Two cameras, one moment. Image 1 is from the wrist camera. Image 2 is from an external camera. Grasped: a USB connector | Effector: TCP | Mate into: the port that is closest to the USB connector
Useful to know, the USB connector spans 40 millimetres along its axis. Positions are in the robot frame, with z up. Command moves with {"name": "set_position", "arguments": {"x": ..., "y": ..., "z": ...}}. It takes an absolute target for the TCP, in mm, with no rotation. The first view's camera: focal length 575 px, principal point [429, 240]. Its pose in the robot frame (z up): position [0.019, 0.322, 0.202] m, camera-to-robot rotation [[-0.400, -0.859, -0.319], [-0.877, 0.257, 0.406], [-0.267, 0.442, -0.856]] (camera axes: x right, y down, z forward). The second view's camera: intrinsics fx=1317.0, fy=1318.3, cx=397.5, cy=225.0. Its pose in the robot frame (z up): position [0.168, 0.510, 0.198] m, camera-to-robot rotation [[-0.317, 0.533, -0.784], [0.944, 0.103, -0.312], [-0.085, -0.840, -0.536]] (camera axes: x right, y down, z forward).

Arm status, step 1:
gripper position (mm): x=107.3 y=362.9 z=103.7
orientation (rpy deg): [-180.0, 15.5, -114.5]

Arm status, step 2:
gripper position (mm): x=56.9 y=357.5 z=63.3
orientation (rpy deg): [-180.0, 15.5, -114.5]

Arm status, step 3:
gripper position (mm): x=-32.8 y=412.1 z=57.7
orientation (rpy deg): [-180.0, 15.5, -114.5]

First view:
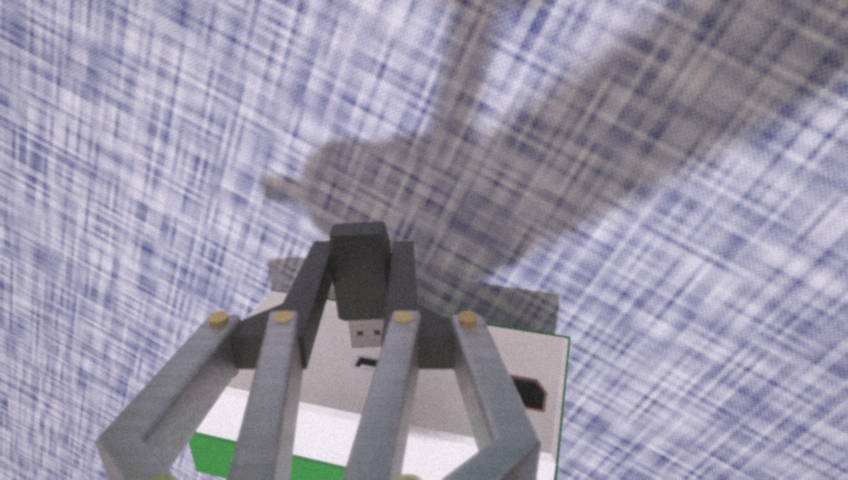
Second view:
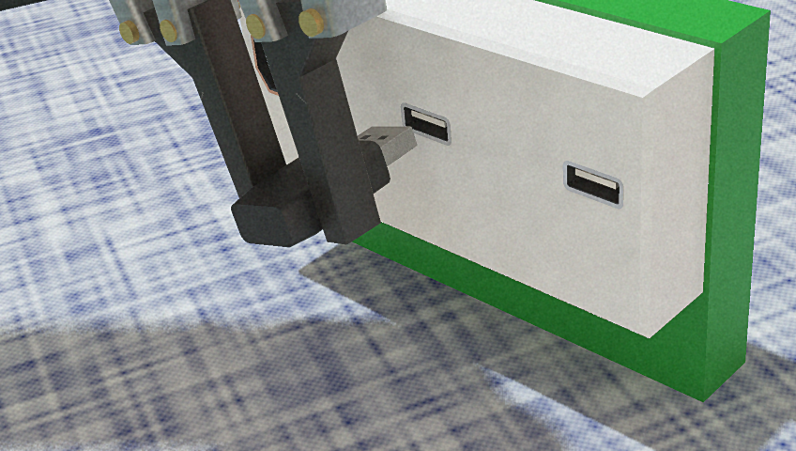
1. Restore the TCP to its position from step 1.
{"name": "set_position", "arguments": {"x": 107.3, "y": 362.9, "z": 103.7}}
